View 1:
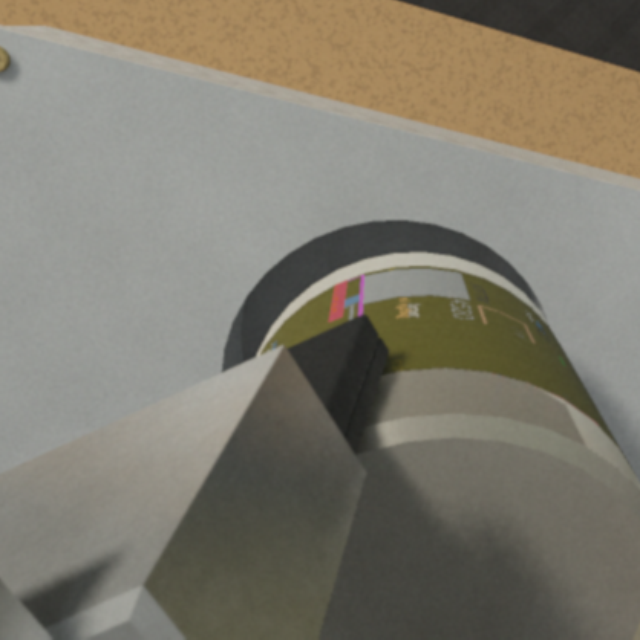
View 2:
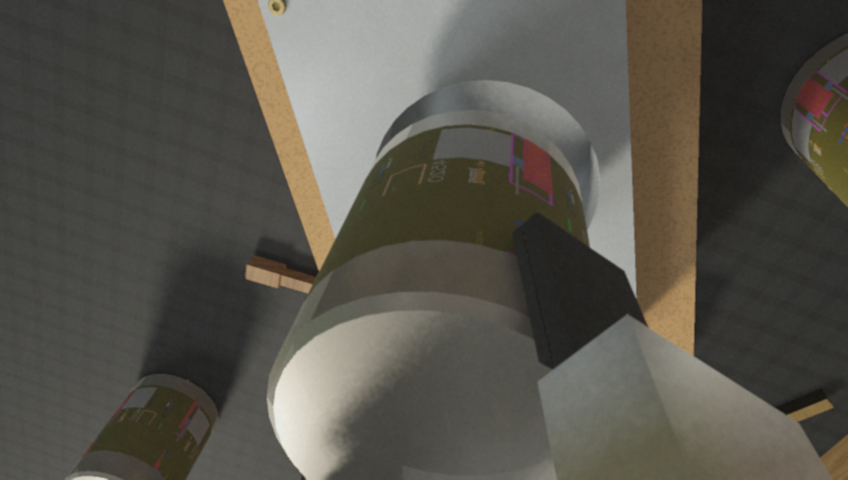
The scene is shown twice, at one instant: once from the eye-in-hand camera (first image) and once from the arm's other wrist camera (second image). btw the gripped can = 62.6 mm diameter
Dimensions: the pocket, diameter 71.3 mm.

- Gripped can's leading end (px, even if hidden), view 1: (414, 399)
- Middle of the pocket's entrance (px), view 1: (396, 378)
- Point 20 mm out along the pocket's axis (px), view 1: (398, 414)
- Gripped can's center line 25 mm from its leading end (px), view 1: (419, 454)
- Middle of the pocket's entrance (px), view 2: (483, 191)
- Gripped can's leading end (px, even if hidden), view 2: (470, 210)
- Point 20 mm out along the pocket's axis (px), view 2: (479, 223)
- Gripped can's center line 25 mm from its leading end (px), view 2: (463, 258)
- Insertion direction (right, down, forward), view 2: [0.15, -0.52, 0.84]
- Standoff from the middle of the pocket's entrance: 16.7 mm
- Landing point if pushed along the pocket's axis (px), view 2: (474, 185)
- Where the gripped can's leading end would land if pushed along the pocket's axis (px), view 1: (410, 370)
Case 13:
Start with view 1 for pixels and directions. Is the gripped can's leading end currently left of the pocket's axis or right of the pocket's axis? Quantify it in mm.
3.3 mm right
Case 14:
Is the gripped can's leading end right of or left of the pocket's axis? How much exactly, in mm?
3.3 mm right
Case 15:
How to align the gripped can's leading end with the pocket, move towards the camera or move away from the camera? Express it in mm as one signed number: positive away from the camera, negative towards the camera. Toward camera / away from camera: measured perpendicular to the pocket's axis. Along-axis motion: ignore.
1.4
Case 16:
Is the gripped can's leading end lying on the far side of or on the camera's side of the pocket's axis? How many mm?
1.4 mm to the camera's side
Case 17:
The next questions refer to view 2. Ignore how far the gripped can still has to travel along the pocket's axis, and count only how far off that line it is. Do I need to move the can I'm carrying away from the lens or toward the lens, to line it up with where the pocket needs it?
I need to move it away from the lens.
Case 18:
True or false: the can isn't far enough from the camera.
True
